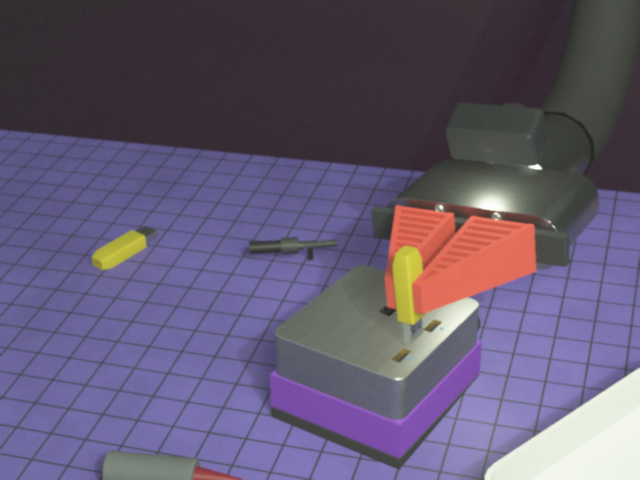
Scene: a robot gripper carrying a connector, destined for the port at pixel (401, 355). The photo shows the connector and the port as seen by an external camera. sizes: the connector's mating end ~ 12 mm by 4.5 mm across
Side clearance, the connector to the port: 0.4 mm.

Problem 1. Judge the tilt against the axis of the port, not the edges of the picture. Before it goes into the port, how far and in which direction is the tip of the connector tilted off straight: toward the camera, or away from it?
3° toward the camera
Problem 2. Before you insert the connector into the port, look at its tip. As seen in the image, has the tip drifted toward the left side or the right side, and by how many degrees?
The right side, 6 degrees
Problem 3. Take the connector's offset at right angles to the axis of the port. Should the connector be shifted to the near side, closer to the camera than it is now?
Yes
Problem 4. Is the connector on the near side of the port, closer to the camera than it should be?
No
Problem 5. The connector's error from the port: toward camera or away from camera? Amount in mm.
Away from camera, 11 mm.
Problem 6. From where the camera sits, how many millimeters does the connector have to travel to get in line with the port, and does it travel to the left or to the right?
6 mm, to the left
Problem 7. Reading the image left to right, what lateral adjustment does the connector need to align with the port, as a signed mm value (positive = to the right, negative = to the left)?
-6 mm
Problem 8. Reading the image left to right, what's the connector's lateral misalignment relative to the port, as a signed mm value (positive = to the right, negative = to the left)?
+6 mm
